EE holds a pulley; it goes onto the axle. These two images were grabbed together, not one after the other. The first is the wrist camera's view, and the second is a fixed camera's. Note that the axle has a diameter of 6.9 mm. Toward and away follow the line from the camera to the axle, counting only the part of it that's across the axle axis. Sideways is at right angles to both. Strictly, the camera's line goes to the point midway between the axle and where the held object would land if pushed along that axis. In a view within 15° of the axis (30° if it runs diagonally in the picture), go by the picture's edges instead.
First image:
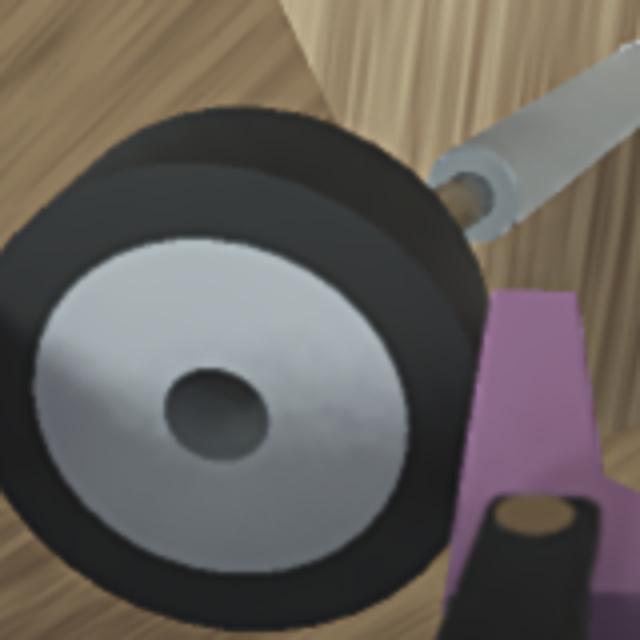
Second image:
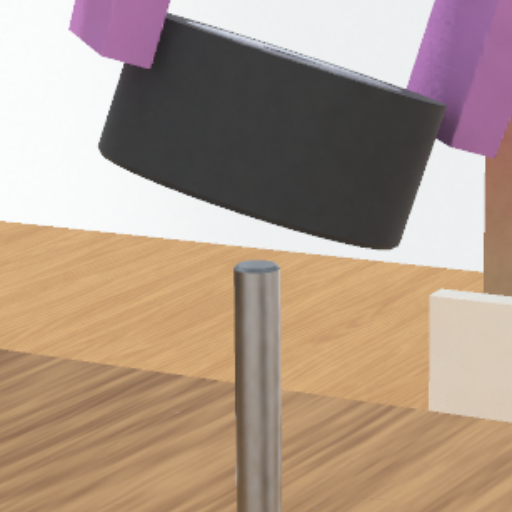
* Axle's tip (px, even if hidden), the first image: [321, 293]
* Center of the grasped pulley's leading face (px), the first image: [260, 324]
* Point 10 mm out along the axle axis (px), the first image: [274, 322]
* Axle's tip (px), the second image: [256, 264]
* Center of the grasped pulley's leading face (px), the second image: [246, 199]
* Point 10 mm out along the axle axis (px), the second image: [256, 197]
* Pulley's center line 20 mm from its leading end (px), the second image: [289, 68]
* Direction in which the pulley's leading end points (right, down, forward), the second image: [-0.30, 0.94, 0.16]
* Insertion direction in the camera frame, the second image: [0.03, 0.97, 0.23]
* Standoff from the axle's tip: 10.0 mm
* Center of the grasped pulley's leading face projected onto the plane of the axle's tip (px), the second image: [247, 266]
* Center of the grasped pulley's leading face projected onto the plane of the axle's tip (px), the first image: [307, 295]
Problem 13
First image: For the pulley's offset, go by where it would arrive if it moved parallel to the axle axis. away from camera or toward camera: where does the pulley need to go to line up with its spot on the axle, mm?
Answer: toward camera, 1.6 mm
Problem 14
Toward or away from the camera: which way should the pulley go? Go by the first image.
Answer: Toward the camera
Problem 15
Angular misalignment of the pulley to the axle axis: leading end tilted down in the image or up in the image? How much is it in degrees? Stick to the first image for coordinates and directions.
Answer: Up, 13 degrees
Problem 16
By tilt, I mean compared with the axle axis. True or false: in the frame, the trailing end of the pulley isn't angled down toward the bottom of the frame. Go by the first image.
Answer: False
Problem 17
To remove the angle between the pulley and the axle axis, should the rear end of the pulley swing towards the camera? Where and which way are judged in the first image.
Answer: No
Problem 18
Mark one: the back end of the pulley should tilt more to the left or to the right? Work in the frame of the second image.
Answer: left
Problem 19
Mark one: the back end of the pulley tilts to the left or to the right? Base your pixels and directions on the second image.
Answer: right
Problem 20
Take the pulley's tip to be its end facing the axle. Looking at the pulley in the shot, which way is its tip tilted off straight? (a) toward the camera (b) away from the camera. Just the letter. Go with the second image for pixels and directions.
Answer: a
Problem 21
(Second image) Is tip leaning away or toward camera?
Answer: toward
